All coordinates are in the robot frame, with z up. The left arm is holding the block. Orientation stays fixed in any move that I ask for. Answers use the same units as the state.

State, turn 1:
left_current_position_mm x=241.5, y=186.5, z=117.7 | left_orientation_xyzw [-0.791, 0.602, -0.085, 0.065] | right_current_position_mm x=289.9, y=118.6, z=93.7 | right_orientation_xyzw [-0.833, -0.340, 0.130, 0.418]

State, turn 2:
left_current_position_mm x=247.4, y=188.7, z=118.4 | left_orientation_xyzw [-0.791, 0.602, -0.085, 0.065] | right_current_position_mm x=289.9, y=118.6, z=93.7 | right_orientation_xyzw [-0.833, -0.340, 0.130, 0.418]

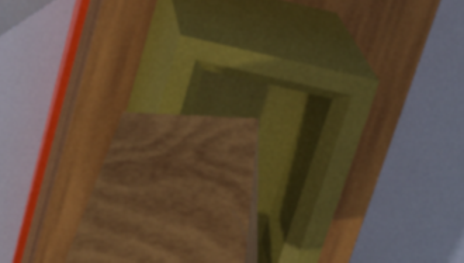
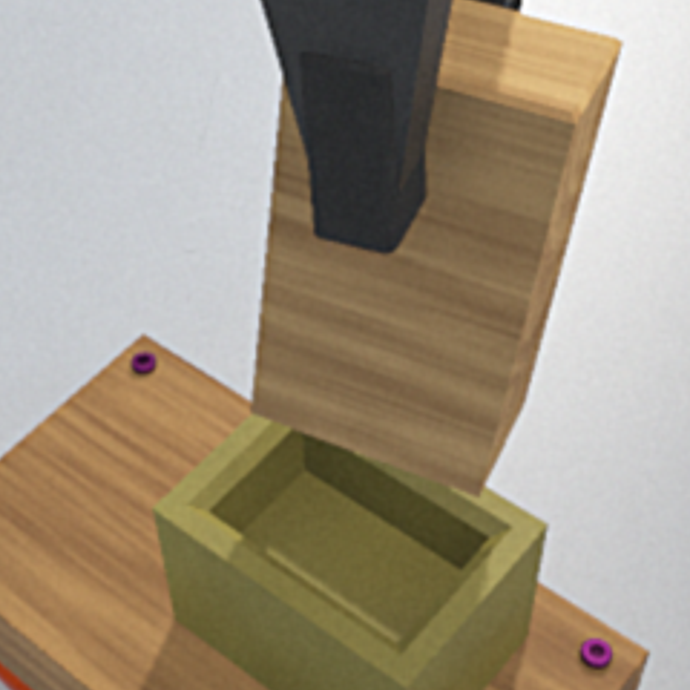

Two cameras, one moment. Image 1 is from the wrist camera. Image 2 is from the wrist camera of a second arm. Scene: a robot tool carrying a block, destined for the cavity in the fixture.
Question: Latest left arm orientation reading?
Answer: [-0.791, 0.602, -0.085, 0.065]
